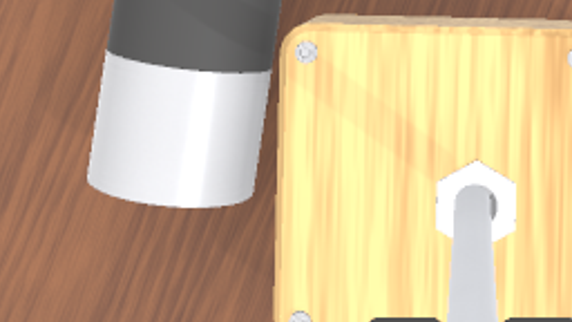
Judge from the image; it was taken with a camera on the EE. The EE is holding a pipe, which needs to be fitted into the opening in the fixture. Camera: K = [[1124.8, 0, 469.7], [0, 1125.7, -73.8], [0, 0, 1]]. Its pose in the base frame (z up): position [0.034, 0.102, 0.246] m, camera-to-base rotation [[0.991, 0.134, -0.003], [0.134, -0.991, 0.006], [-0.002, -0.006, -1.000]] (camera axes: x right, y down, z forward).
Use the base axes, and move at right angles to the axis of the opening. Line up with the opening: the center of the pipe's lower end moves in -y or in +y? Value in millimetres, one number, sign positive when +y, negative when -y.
-3.0

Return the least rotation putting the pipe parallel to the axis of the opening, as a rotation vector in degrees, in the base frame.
[0, 0, 0]

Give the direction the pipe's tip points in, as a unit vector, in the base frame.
[0.00, 0.00, -1.00]

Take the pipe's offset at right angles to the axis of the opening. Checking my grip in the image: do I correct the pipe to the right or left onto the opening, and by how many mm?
Right, 0.7 mm

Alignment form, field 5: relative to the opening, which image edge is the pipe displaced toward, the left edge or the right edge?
Left edge

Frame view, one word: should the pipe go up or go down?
down

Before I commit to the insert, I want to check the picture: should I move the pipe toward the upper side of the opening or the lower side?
Move it toward the lower side in the picture.

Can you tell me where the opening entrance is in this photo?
(476, 207)

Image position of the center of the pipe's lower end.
(472, 202)

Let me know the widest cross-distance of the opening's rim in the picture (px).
43 px

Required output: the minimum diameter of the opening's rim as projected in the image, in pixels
43 px

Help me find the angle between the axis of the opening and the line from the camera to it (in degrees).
13.6°

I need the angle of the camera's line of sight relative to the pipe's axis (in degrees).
13.4°

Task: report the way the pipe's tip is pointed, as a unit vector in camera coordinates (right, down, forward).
[0.00, 0.01, 1.00]

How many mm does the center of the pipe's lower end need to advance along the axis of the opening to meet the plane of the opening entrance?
Unclear when looking along the axis: about 1 to 25 mm. A look from the side would settle it.

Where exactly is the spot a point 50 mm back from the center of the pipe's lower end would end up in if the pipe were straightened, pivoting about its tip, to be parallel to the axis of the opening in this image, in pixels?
(472, 286)

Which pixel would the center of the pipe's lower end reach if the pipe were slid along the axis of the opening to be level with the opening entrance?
(472, 191)
